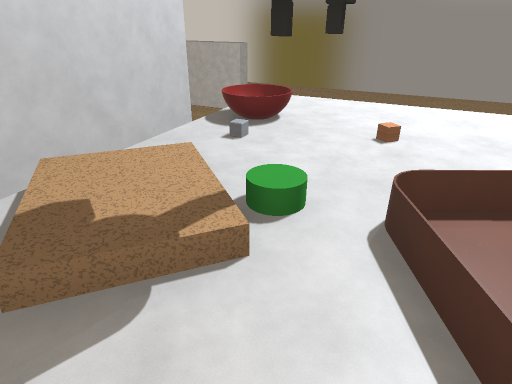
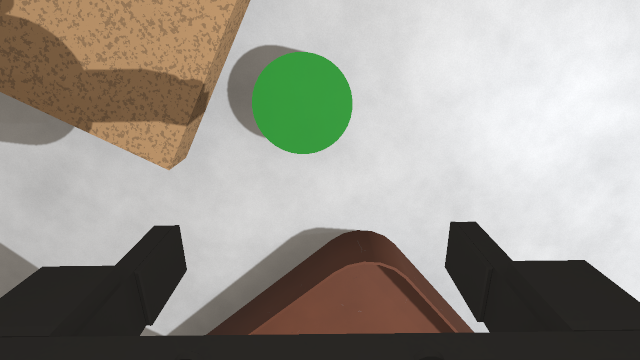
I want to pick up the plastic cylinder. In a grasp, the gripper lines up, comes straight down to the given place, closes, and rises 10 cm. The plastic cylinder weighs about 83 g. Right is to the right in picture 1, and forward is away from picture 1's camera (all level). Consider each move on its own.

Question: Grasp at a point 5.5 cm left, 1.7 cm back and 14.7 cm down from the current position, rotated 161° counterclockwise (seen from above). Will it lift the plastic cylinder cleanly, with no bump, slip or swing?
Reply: No

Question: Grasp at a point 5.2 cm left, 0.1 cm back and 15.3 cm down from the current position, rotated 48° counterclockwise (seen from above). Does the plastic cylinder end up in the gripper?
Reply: No.

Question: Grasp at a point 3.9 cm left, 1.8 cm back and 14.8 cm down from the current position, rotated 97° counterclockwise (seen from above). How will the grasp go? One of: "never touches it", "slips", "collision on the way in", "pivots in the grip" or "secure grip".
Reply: slips

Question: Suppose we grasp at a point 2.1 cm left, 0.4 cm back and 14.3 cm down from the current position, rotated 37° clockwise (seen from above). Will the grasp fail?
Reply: No.

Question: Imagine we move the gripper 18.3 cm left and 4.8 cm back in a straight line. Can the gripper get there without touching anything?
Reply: Yes

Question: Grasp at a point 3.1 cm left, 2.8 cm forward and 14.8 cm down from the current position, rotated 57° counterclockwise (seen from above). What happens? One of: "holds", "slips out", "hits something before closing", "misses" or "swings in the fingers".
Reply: hits something before closing
